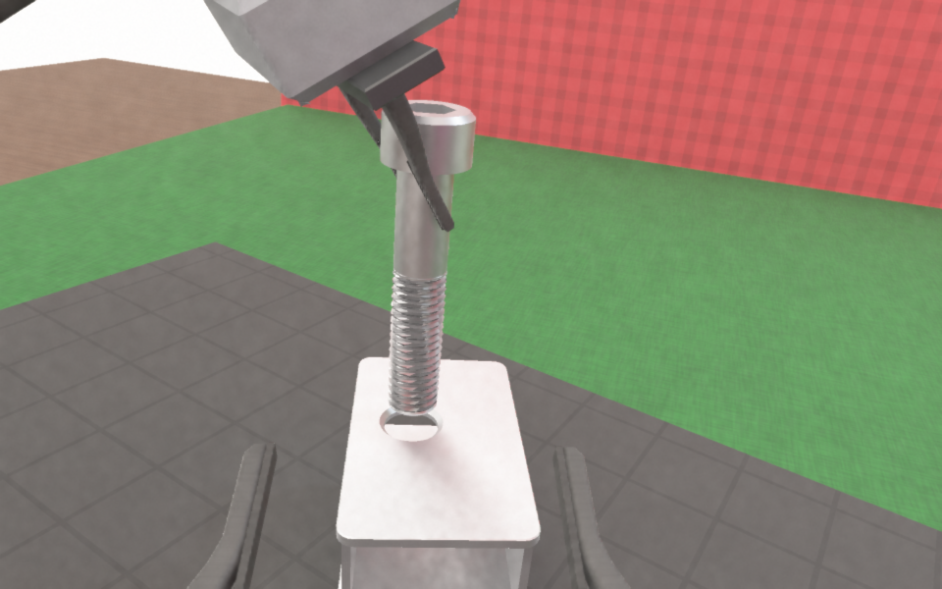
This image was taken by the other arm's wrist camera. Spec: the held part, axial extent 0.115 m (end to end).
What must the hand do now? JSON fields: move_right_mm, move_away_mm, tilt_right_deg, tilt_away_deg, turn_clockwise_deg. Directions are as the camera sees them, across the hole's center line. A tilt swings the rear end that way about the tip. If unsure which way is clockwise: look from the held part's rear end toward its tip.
{"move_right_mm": 0.0, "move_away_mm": 0.0, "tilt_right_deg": 0, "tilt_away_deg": 0, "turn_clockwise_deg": 0}
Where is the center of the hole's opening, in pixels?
(411, 421)
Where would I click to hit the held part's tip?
(412, 402)
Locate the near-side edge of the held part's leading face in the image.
(411, 416)
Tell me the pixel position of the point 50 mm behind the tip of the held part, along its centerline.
(419, 288)
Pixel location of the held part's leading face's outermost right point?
(435, 403)
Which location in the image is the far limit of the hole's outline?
(412, 405)
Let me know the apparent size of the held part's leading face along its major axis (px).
46 px
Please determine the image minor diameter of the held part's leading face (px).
26 px
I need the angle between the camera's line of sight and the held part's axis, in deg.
56°
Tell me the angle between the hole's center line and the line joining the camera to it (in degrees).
54°
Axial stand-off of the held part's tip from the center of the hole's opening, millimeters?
9.0 mm
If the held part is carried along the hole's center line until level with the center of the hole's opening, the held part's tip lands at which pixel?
(411, 421)
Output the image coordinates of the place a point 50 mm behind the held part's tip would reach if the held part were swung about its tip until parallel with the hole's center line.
(419, 288)
